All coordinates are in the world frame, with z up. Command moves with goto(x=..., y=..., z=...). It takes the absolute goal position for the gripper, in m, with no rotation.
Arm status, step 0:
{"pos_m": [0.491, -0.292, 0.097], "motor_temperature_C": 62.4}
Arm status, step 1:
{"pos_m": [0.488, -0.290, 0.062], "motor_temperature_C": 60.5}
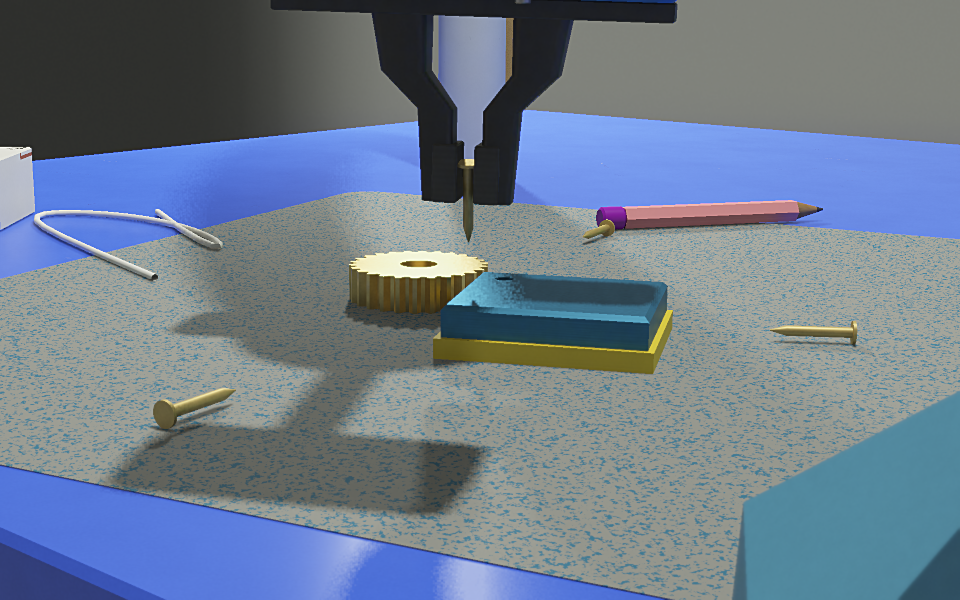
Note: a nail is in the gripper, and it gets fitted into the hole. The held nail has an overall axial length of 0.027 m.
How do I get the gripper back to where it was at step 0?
goto(x=0.491, y=-0.292, z=0.097)
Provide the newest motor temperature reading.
60.5 C
